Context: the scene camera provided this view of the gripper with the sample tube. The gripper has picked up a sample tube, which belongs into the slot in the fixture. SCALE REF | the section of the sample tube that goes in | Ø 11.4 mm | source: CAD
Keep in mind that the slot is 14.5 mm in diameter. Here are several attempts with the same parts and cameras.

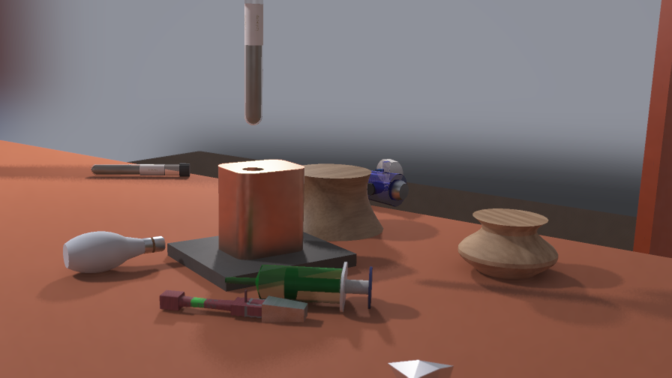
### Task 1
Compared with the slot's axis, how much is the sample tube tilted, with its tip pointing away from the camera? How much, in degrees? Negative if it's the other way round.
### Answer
0

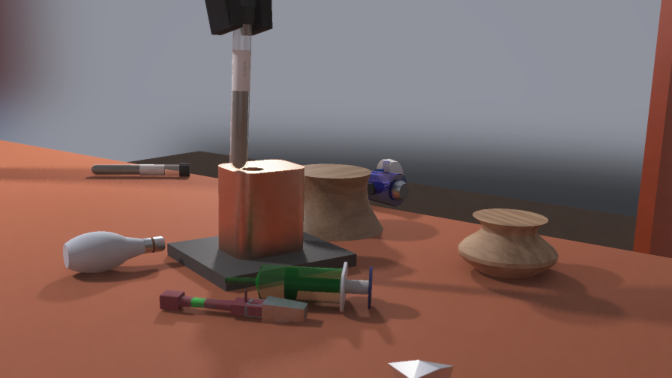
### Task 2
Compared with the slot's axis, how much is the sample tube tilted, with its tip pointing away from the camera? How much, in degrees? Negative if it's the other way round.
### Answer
-2

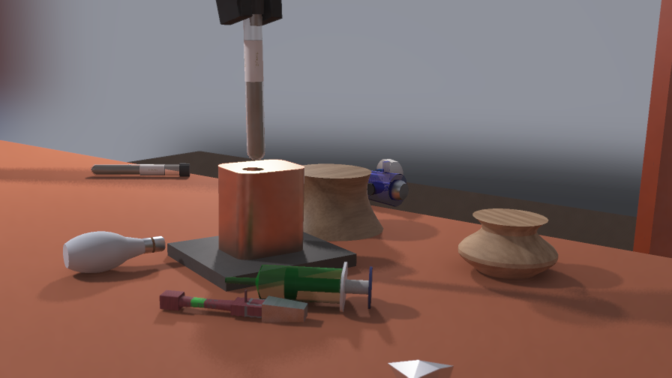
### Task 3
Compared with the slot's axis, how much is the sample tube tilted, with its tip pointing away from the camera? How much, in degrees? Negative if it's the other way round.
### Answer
1

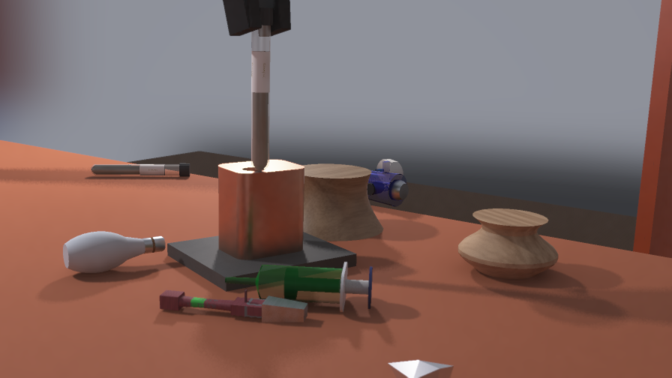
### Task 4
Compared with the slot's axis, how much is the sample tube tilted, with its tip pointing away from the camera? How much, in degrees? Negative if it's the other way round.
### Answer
0

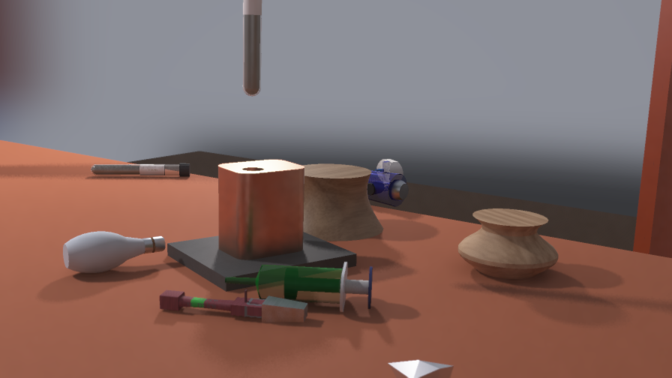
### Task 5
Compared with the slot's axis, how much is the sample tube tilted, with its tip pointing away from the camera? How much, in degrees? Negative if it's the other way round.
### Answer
0

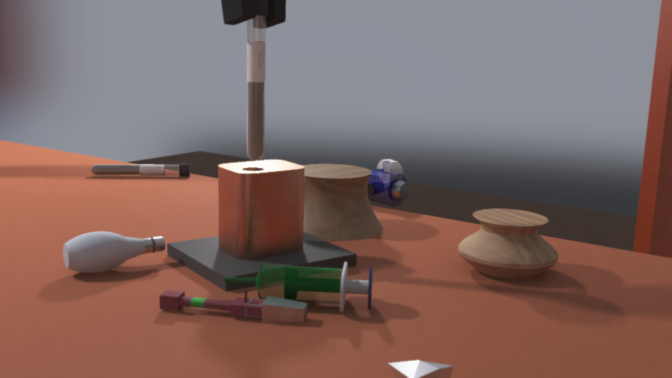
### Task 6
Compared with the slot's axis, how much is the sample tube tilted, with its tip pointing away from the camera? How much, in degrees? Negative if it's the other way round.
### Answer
0

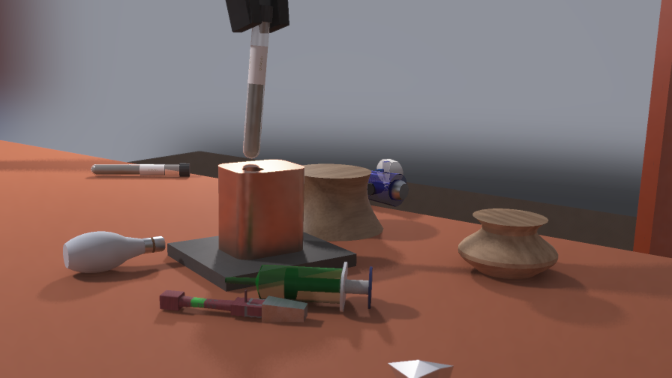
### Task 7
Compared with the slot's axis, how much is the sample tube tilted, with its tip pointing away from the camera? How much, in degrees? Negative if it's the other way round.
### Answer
-2

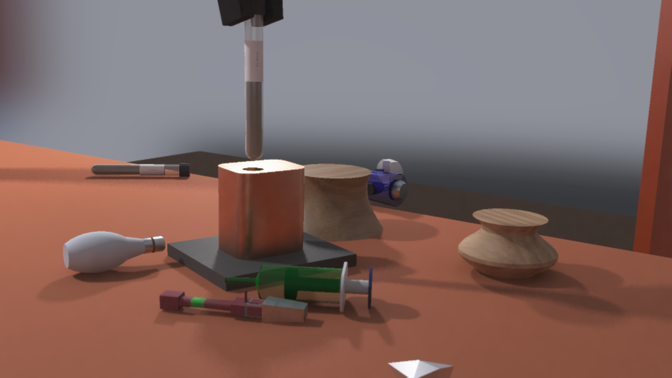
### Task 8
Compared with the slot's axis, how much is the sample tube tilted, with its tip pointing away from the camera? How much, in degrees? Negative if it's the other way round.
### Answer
-1
